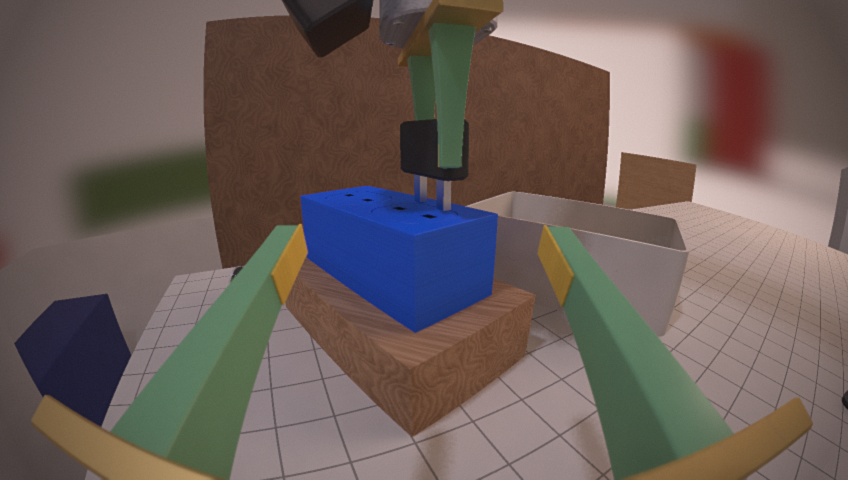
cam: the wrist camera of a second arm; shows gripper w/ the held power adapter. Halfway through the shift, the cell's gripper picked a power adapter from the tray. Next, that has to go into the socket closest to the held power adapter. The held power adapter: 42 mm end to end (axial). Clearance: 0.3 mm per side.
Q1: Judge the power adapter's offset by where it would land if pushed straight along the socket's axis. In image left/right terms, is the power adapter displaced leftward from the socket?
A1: No
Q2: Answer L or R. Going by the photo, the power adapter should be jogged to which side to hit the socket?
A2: L
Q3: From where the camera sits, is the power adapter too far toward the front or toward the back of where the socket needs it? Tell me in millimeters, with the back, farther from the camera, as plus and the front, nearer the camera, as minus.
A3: +7.3 mm
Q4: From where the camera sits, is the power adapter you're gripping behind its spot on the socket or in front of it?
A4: Behind
